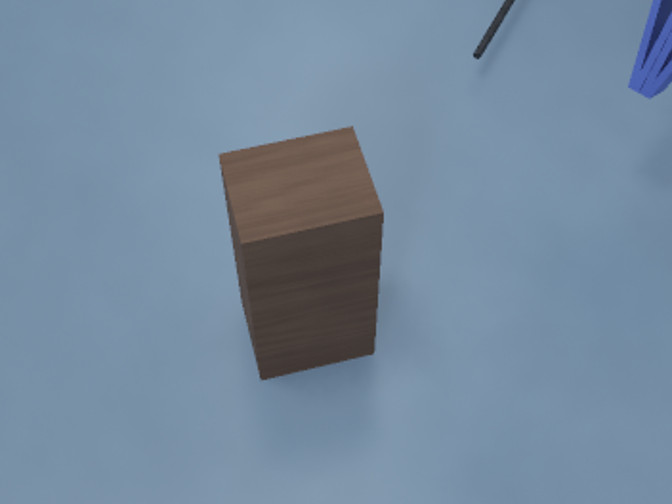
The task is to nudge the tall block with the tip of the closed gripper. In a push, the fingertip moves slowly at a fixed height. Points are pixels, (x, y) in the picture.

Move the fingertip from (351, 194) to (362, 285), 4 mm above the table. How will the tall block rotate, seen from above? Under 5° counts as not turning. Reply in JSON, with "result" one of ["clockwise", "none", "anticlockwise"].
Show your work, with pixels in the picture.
In the picture, it goes mostly down.
The center of mass is at (303, 262). Projected to the push's height, it's at (306, 320).
The push's line passes right of the center of mass.
Pushing down, right of the center of mass, turns it clockwise.
Answer: {"result": "clockwise"}
